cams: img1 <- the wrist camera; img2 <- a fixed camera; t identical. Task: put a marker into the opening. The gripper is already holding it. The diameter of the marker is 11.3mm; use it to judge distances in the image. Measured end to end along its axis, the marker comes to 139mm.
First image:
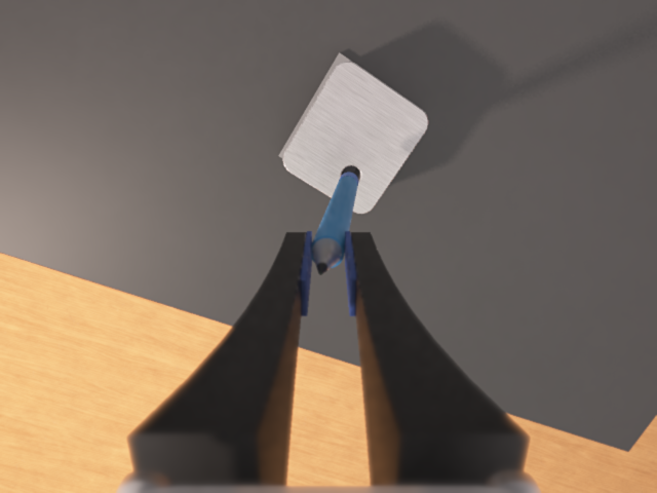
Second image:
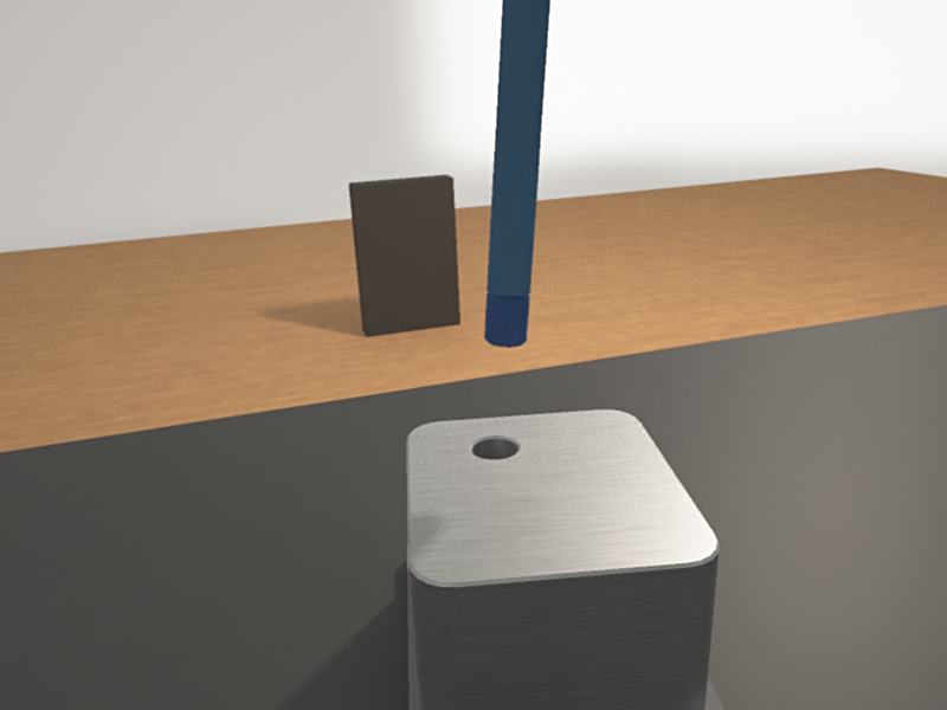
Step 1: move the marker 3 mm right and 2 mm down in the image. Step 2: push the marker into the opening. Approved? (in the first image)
No. Swing the marker's tail end 5.8 degrees right, pivoting on its leading end. Then make that move, and slide it straight in.
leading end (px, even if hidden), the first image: [348, 181]
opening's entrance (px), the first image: [351, 175]
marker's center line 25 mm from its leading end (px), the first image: [346, 190]
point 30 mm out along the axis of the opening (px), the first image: [353, 185]
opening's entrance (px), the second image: [494, 447]
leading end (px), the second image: [505, 342]
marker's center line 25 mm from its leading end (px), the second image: [511, 248]
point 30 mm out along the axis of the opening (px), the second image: [491, 346]
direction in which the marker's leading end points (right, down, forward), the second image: [-0.04, 0.95, 0.30]
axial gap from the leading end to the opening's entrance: 31 mm
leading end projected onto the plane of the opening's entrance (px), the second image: [508, 447]
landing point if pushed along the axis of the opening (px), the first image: [346, 172]
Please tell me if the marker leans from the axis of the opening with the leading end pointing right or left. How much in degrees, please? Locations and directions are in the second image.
4.8 degrees left
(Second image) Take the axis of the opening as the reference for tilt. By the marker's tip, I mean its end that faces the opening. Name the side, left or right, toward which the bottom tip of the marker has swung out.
left
